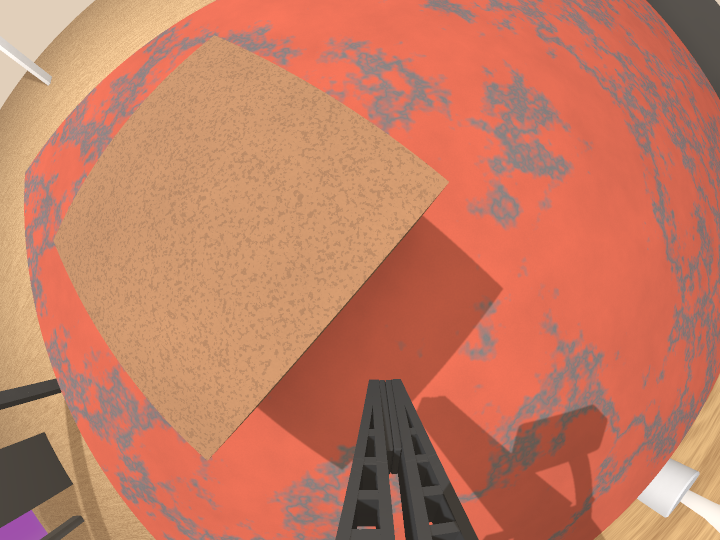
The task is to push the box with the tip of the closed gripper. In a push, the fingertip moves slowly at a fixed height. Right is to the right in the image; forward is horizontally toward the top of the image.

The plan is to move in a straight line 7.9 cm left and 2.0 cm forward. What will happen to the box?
It slides, and turns clockwise by about 25° (seen from above).

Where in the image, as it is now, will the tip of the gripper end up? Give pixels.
(198, 335)

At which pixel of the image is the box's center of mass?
(217, 226)

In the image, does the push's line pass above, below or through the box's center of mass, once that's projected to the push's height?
Below it
